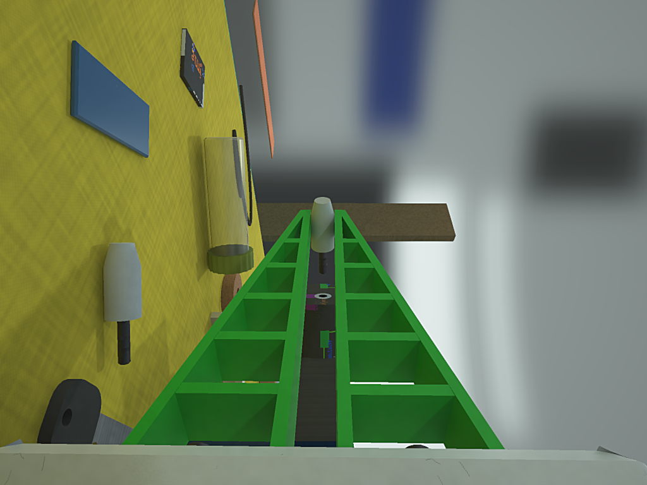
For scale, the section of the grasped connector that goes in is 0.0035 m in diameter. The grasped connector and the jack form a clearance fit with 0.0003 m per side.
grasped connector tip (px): (323, 272)
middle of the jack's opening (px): (322, 296)
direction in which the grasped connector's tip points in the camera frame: [0.01, 0.86, 0.51]
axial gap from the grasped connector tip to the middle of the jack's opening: 11 mm
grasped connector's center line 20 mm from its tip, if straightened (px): (323, 229)
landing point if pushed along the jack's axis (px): (322, 296)
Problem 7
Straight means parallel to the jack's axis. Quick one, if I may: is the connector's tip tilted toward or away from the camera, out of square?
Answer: Away
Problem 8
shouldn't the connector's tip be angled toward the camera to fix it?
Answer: yes
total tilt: 20 degrees
